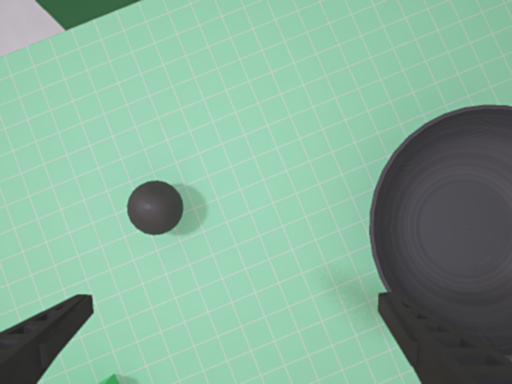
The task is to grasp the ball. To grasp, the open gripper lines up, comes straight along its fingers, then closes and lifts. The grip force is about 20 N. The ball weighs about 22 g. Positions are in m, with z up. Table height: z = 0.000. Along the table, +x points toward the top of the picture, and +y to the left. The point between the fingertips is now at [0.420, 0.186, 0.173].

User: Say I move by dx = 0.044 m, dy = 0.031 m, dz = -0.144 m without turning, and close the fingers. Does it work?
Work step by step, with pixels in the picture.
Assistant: Open fingertips: [135, 204] and [277, 203]
Their height above the table: 0.029 m
Way in: a finger hits the ball at [131, 210].
Answer: No.

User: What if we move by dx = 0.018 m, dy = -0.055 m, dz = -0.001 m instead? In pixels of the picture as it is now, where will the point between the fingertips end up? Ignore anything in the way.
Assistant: [382, 253]
